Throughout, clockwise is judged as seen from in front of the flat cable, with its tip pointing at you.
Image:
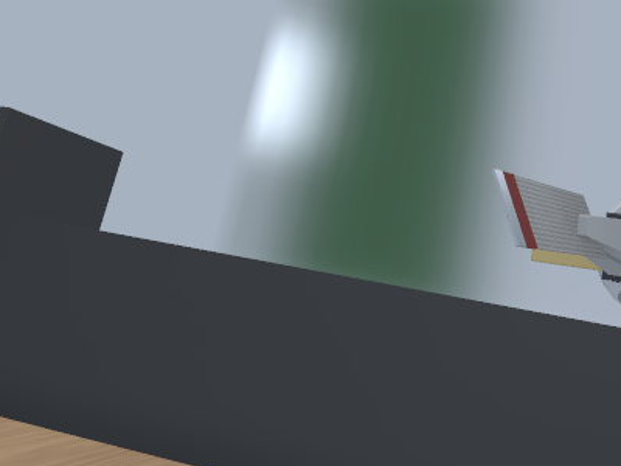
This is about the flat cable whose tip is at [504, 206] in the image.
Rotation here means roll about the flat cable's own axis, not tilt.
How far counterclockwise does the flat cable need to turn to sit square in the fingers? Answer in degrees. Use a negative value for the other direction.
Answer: -26
